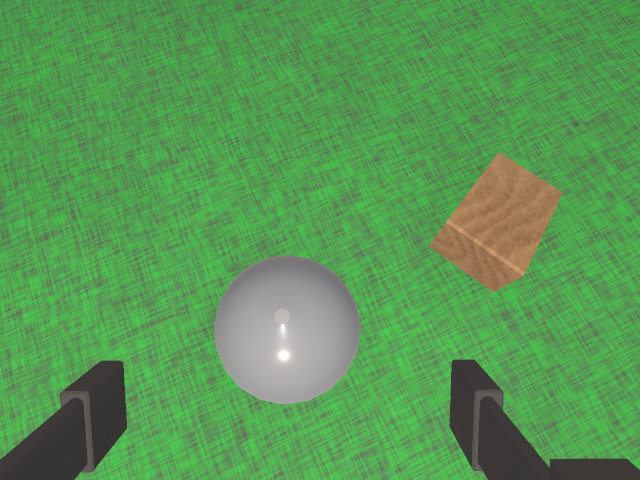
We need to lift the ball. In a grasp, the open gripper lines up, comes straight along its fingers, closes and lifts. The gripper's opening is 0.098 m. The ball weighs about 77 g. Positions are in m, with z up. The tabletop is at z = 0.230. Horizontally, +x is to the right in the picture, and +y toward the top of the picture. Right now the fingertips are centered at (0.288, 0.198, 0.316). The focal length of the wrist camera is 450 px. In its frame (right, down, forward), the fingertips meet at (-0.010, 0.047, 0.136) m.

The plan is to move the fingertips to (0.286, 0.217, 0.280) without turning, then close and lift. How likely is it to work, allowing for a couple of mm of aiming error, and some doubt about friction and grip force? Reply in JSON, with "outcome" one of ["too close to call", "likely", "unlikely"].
{"outcome": "unlikely"}
